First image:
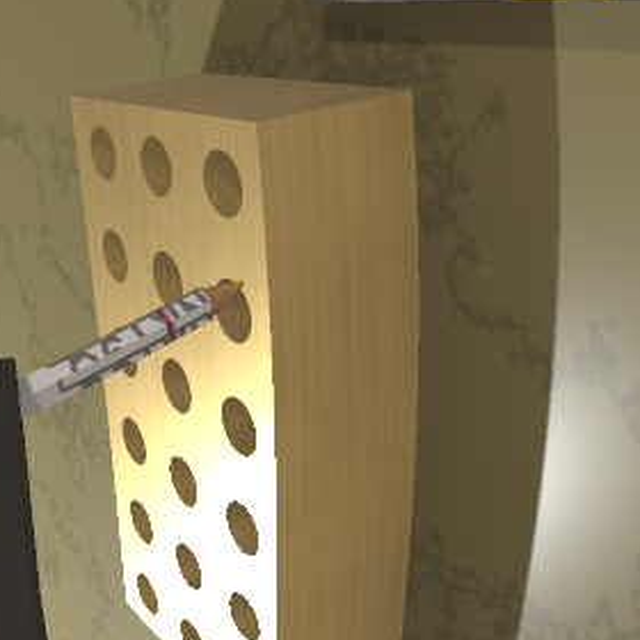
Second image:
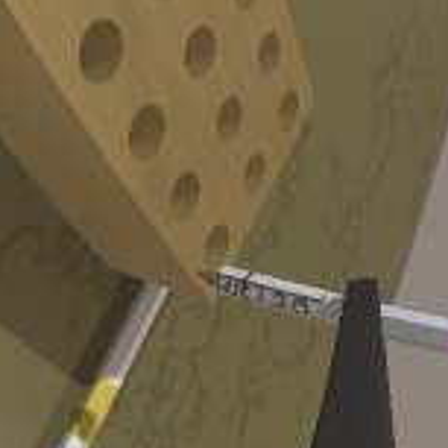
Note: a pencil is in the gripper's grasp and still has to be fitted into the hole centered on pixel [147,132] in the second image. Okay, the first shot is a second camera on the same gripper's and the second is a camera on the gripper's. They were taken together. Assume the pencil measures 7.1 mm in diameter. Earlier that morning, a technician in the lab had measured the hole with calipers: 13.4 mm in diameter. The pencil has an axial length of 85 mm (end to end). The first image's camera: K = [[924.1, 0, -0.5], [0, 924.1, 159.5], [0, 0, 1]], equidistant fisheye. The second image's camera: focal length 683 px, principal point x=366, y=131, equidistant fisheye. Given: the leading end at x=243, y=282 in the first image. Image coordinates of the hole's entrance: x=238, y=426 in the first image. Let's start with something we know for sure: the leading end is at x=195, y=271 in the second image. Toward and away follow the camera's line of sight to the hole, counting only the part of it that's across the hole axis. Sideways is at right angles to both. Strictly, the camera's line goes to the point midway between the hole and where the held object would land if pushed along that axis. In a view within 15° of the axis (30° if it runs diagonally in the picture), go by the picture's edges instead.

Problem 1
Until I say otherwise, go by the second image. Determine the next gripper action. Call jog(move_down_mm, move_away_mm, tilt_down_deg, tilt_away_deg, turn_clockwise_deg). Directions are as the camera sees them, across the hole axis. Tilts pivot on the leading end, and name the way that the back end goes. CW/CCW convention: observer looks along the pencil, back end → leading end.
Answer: jog(-28.5, -27.5, 3, 11, 0)
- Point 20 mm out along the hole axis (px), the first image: x=154, y=457
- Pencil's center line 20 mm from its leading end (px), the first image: x=151, y=332
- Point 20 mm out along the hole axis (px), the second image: x=221, y=150
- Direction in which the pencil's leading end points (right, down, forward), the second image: [-0.88, -0.09, 0.47]
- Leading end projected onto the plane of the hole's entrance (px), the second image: x=175, y=264
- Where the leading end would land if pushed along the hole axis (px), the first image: x=271, y=273
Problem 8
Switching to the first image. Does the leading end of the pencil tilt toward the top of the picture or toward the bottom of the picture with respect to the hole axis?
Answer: Up
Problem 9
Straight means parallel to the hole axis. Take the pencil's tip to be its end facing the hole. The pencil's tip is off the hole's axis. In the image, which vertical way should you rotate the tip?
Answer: Down
